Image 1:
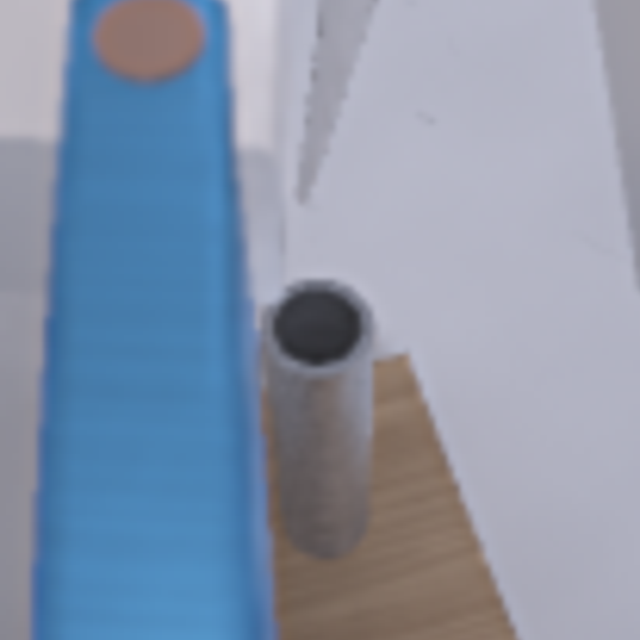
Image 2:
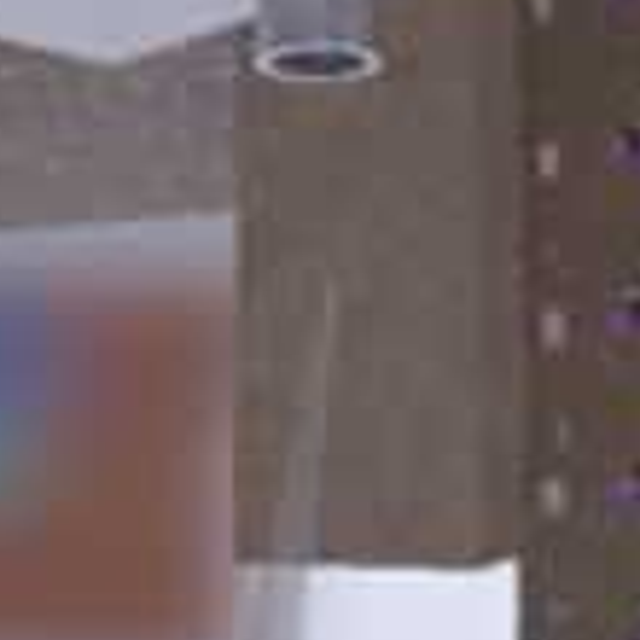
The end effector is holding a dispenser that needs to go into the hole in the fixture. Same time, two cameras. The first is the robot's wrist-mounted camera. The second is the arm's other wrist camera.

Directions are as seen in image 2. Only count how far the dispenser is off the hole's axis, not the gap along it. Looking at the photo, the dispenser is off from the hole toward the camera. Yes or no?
No
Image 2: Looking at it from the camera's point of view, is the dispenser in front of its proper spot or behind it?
behind
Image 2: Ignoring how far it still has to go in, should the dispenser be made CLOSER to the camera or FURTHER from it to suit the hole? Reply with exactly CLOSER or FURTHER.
CLOSER
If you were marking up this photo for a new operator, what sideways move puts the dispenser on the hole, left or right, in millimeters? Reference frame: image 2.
Left, 1.1 mm
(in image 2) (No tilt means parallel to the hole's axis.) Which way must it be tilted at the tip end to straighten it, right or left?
left
